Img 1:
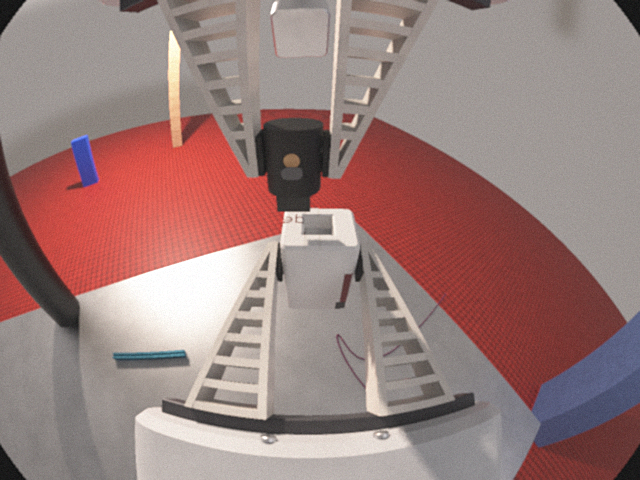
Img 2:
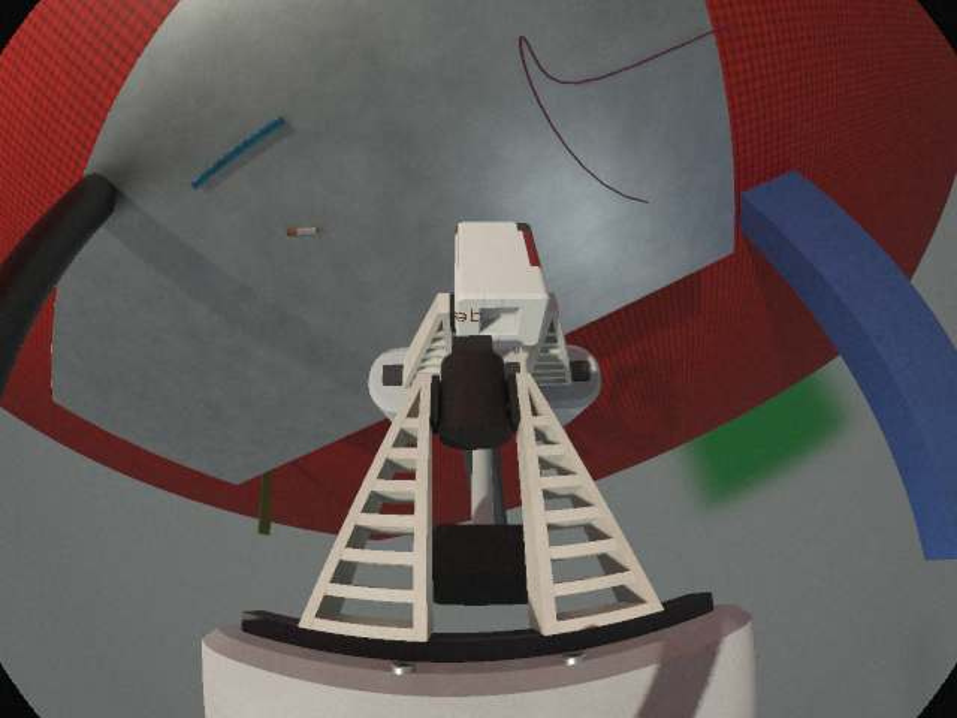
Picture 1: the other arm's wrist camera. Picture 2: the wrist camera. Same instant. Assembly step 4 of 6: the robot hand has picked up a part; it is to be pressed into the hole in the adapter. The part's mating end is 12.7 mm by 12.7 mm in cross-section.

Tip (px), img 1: (294, 203)
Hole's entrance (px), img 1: (318, 223)
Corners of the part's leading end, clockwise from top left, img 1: (281, 195), (309, 195), (309, 212), (278, 211)
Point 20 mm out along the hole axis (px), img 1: (320, 183)
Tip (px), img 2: (471, 347)
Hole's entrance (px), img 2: (499, 322)
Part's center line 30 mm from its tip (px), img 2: (474, 429)
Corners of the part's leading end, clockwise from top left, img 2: (453, 335), (490, 335), (489, 357), (454, 358)
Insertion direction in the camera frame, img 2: [-0.04, -0.81, 0.59]
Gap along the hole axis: 1.1 cm
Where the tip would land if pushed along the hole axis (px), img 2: (471, 323)
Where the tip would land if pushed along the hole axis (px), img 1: (295, 223)
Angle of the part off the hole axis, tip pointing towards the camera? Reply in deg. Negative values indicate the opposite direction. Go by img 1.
0
